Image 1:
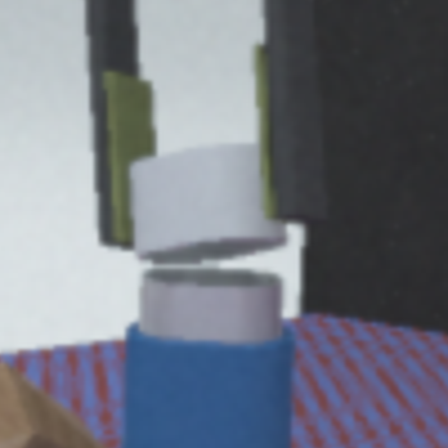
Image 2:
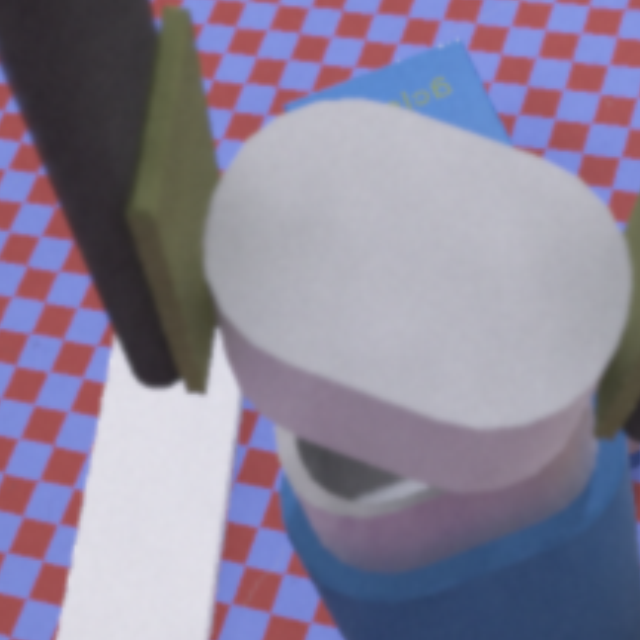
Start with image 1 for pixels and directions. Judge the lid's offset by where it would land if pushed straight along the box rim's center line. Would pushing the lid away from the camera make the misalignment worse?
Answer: No
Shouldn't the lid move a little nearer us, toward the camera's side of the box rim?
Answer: No
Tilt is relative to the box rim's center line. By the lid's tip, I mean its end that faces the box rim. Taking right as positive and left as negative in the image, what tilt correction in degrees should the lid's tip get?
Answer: -5.5°
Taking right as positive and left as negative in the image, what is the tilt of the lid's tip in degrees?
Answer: 5.5°
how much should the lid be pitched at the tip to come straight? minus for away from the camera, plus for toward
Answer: -19.4°
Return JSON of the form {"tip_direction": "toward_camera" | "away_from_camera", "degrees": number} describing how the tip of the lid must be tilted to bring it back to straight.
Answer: {"tip_direction": "away_from_camera", "degrees": 19.4}
